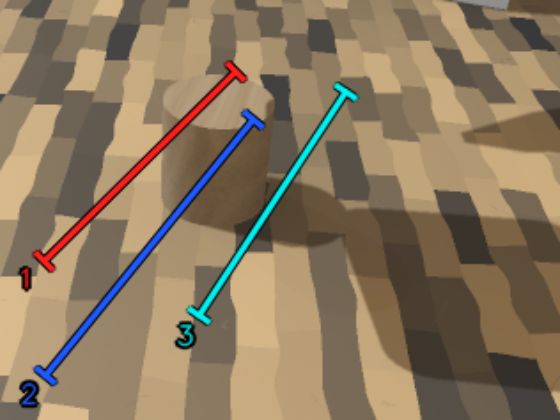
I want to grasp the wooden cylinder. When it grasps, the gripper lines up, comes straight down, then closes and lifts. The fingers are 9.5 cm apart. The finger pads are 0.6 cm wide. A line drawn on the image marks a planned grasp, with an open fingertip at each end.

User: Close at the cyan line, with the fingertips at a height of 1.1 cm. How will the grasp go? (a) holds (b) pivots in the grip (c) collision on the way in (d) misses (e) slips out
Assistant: d
